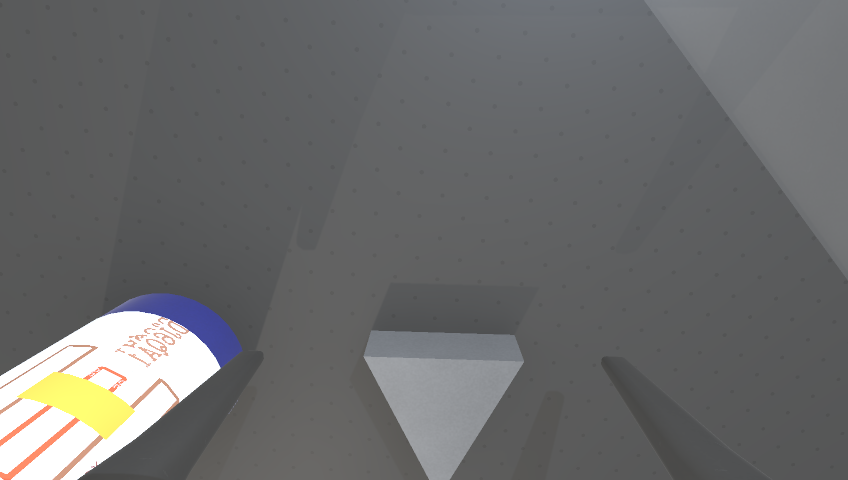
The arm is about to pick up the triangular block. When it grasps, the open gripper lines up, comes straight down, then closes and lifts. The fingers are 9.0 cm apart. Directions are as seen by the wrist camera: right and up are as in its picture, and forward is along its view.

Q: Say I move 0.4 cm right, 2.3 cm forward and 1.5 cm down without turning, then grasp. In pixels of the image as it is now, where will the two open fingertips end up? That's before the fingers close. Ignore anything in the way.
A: [299, 386] and [585, 391]

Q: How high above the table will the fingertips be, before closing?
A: 0.7 cm

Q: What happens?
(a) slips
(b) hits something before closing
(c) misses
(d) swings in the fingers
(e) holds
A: e
